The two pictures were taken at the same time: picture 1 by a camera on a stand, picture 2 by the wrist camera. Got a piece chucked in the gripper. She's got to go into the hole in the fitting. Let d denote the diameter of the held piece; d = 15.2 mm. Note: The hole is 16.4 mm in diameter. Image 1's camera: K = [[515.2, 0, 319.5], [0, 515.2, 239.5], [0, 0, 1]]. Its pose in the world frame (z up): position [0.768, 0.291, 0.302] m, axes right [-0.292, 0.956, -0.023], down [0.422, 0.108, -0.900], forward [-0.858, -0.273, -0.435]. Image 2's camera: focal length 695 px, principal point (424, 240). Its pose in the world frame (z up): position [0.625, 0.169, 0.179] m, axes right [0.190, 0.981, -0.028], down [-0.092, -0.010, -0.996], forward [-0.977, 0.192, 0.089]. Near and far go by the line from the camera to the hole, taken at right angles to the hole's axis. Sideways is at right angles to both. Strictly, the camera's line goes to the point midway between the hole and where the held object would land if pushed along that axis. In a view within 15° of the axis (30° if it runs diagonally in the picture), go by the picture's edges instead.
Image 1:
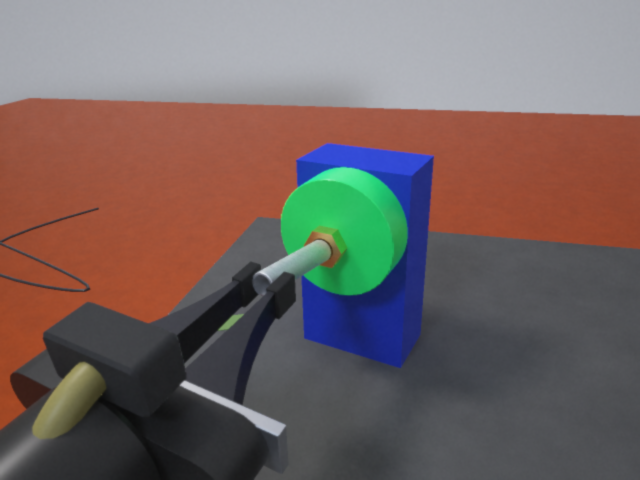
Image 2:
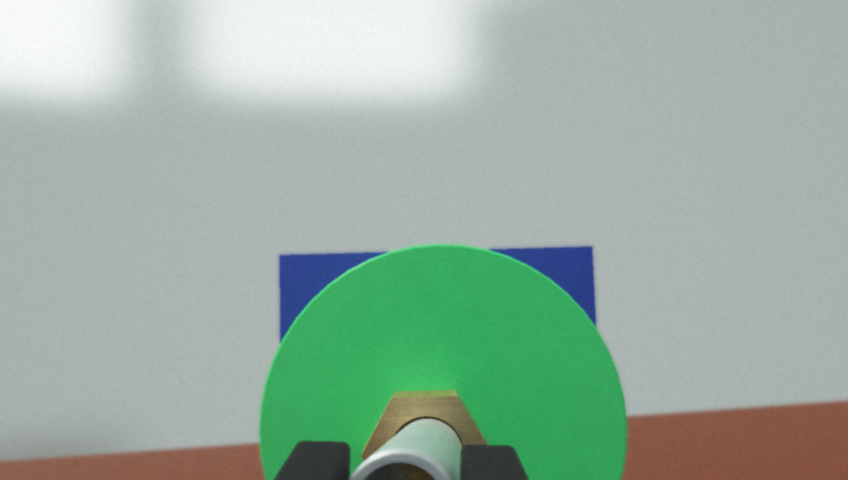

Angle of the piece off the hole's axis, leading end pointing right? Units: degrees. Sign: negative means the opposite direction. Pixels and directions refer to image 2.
3
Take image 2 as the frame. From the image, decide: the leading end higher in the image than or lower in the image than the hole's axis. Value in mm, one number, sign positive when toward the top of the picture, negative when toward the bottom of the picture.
0.3
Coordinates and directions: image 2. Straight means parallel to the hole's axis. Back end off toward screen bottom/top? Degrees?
Toward screen top, 6°
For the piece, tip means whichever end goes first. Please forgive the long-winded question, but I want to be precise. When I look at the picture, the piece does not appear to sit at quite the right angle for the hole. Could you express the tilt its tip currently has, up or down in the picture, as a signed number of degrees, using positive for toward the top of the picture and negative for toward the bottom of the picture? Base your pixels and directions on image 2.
-6°
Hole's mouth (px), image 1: (322, 249)
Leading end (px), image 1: (320, 250)
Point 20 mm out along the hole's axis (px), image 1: (307, 262)
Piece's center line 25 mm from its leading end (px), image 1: (300, 262)
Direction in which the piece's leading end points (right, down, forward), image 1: [0.52, -0.29, 0.81]
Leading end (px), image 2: (427, 455)
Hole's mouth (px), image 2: (426, 454)
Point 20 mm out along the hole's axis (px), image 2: (426, 477)
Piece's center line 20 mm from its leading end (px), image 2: (421, 467)
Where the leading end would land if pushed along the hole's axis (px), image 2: (427, 453)
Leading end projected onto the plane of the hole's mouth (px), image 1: (322, 249)
